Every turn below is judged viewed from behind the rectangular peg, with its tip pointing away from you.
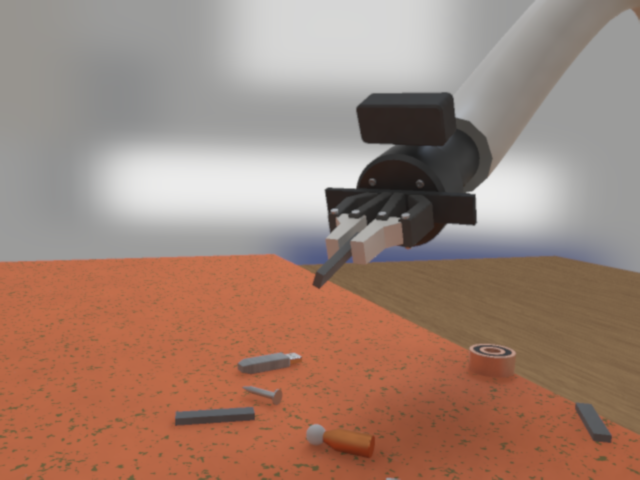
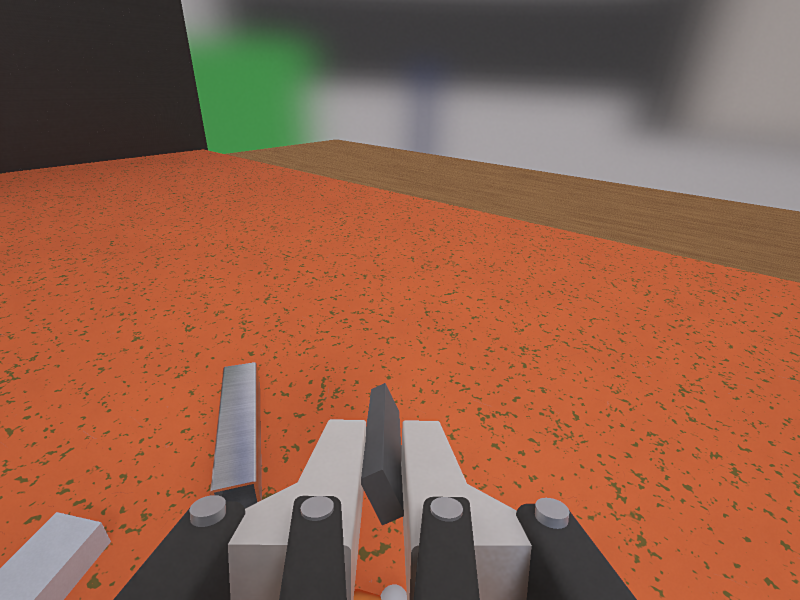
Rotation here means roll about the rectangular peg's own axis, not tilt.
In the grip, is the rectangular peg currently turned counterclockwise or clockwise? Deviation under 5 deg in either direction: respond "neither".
counterclockwise
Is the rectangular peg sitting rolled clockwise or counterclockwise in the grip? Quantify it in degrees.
26 deg counterclockwise
